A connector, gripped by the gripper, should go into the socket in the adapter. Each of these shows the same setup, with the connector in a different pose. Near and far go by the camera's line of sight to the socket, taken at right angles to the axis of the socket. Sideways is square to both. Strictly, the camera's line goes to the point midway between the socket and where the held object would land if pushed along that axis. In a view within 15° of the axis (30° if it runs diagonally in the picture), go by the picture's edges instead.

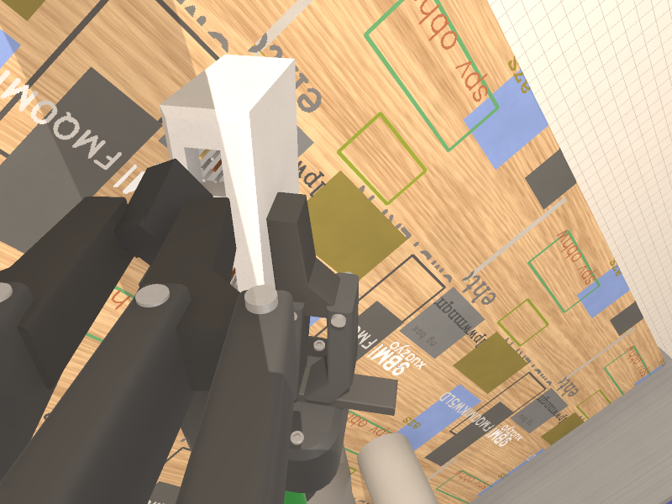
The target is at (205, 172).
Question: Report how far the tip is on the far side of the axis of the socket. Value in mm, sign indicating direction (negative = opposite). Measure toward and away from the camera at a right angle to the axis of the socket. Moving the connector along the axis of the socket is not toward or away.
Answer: -2.9
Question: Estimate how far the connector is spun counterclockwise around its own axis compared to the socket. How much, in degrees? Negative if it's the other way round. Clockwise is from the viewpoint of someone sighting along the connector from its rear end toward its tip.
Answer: +26.7
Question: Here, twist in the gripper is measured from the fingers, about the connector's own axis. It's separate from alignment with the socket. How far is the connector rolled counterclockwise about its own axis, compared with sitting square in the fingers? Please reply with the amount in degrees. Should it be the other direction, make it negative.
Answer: +28.6
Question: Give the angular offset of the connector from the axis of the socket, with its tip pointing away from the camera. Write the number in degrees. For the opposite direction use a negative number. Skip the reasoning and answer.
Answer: -15.4
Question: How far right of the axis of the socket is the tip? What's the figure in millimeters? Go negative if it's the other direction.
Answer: -2.8
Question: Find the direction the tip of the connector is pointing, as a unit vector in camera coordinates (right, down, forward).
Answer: [0.18, -0.81, 0.55]
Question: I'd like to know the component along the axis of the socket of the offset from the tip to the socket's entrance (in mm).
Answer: 12.1

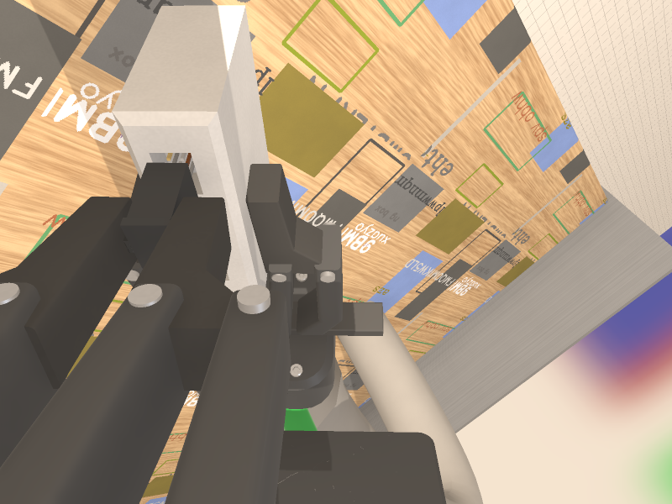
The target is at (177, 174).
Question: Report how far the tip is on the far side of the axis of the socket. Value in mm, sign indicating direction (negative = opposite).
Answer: 0.0
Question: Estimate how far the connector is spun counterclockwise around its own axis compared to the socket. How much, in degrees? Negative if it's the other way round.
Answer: 0.0
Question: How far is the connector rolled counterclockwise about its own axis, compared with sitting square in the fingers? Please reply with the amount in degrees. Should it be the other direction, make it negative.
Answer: 0.0
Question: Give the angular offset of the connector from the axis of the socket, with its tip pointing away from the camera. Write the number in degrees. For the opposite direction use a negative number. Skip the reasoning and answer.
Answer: 0.0
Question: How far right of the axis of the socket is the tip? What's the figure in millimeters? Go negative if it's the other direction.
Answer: 0.0
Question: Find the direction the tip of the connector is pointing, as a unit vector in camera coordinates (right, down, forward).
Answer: [0.02, -0.78, 0.62]
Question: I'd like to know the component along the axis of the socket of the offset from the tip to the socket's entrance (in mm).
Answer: 2.6

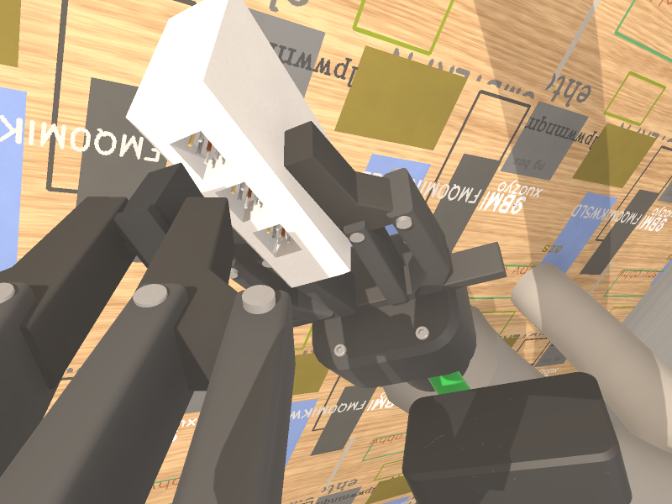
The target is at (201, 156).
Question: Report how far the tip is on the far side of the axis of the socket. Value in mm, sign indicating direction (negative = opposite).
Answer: +1.2
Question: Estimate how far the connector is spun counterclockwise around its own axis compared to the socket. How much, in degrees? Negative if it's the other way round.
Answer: -3.9
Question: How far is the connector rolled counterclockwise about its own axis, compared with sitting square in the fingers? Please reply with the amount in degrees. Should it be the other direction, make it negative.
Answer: +20.9
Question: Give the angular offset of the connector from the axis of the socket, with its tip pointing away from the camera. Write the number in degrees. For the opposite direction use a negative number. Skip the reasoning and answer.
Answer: +7.8
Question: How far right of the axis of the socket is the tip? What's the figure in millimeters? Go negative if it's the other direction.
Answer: -2.5
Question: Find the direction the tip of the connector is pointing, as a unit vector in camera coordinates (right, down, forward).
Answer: [0.11, -0.65, 0.75]
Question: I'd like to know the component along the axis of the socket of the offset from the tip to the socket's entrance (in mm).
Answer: 10.6

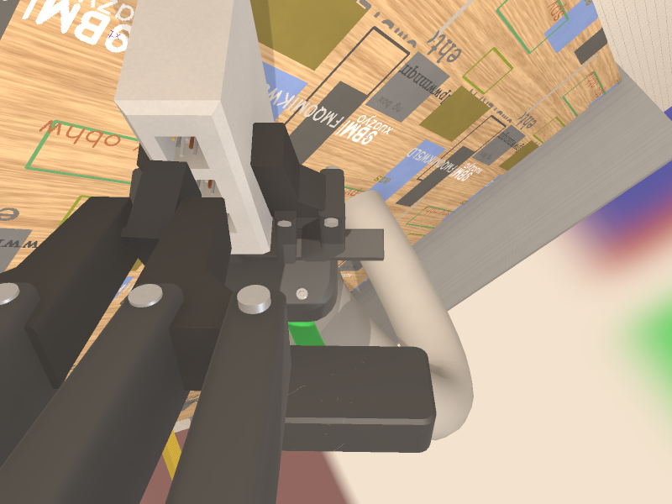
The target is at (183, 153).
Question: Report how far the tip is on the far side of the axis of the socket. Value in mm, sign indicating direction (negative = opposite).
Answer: -2.2
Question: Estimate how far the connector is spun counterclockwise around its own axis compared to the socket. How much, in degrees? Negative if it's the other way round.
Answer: 0.0
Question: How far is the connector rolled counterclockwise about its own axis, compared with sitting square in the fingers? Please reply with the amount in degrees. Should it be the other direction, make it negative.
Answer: -0.1
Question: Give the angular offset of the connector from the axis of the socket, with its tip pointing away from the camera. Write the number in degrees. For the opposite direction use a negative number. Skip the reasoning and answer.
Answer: +1.1
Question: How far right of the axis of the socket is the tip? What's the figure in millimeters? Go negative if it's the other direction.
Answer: -0.8
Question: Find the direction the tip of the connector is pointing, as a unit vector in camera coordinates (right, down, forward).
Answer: [0.07, -0.89, 0.44]
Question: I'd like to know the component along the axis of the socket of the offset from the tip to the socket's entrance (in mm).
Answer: 7.6

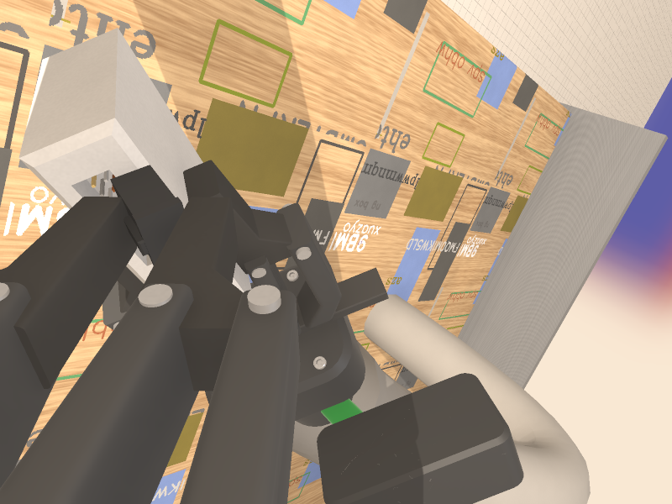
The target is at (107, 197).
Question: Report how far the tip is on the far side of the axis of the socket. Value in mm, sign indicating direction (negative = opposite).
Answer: -3.6
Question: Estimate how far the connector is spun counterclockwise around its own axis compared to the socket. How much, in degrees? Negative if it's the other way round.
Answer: -14.8
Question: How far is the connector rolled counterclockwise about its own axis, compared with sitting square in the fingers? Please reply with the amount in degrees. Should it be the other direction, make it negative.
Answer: +3.4
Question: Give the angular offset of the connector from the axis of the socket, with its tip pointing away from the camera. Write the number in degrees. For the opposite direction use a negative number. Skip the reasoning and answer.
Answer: +11.0
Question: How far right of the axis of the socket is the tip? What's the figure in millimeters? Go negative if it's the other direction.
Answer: +6.3
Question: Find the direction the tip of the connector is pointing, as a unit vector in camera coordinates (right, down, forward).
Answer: [-0.56, -0.54, 0.63]
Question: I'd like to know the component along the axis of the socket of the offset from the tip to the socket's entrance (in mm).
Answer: 2.8

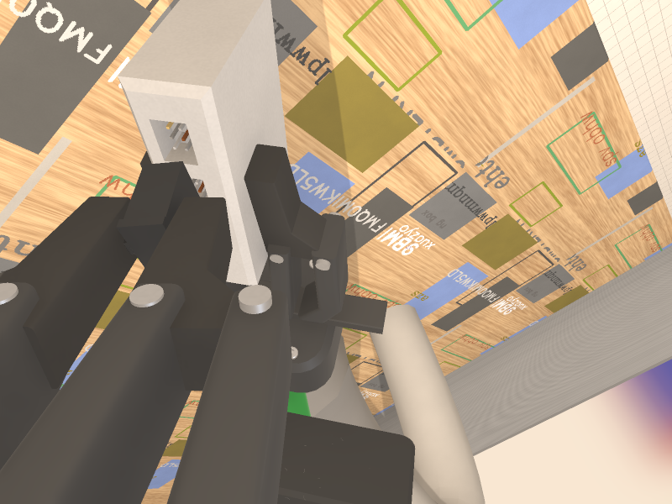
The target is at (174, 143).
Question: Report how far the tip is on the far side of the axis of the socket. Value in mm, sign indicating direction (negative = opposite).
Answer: -2.9
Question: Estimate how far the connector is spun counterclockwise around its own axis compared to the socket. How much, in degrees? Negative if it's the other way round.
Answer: +6.6
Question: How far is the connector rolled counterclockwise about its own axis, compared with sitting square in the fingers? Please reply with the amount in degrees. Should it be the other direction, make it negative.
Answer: +6.6
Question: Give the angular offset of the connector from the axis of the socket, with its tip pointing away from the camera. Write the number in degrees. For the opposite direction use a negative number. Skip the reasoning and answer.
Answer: +6.3
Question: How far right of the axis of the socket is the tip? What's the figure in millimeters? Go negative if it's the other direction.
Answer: +4.2
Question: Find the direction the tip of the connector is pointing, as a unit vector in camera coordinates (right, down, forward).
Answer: [0.02, -0.78, 0.62]
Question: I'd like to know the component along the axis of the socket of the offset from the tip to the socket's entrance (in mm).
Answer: 12.3

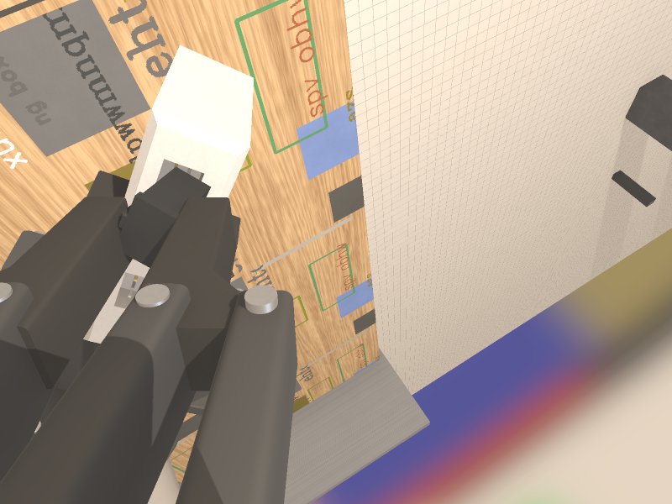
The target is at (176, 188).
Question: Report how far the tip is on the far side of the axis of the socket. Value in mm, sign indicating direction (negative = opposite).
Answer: +0.8
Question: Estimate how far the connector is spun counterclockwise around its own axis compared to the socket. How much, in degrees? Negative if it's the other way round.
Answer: -2.4
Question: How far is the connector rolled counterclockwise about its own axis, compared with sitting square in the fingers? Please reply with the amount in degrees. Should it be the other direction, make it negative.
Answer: -29.9
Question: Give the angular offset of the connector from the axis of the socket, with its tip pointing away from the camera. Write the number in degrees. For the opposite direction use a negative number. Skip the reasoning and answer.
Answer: +3.0
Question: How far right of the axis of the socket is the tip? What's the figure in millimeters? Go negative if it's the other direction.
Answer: +2.2
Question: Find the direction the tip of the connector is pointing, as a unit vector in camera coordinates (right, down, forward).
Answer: [0.15, -0.48, 0.86]
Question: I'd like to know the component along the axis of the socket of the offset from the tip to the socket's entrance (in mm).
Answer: 1.4

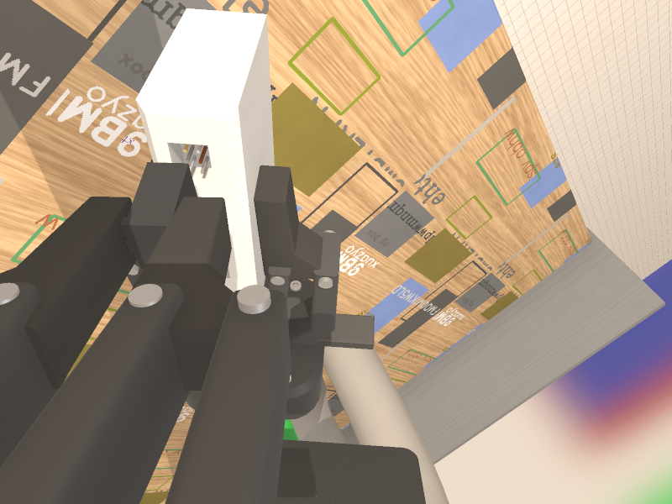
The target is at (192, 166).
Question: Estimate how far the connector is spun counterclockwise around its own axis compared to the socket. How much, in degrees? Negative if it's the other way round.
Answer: +1.8
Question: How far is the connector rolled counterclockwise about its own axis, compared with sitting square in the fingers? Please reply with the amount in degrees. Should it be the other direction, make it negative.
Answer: -1.7
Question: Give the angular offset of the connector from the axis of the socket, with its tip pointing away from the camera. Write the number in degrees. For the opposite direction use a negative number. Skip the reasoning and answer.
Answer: -2.0
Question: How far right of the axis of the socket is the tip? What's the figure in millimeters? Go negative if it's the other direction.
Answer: -2.2
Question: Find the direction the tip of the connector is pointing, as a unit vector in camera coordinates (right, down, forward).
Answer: [0.02, -0.78, 0.62]
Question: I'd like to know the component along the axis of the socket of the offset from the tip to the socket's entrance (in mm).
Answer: 6.7
